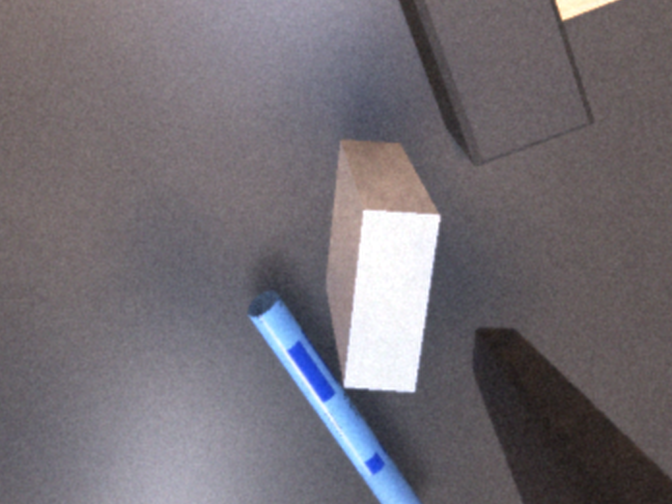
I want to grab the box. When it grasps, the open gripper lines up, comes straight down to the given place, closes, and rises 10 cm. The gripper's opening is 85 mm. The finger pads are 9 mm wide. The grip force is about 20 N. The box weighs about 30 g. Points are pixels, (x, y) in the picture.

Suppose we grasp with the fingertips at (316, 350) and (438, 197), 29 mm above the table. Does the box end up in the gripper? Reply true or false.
true
